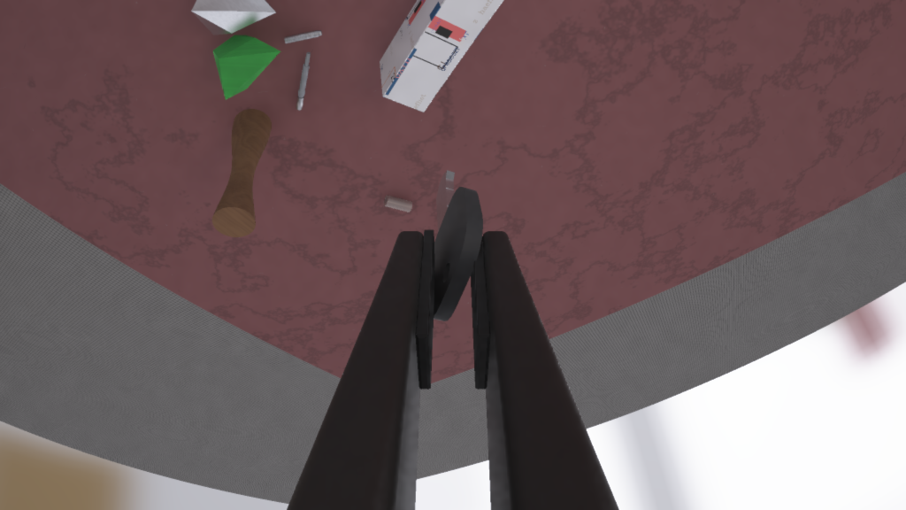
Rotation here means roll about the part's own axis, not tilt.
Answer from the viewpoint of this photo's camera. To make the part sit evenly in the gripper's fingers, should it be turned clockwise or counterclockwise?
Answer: counterclockwise

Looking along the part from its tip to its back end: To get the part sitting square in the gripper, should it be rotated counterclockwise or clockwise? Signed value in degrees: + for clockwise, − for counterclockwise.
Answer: +19

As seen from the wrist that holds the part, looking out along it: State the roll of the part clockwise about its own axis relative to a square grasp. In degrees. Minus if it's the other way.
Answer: +19

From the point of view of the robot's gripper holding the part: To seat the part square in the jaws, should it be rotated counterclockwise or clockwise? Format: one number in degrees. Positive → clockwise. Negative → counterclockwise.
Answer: -19
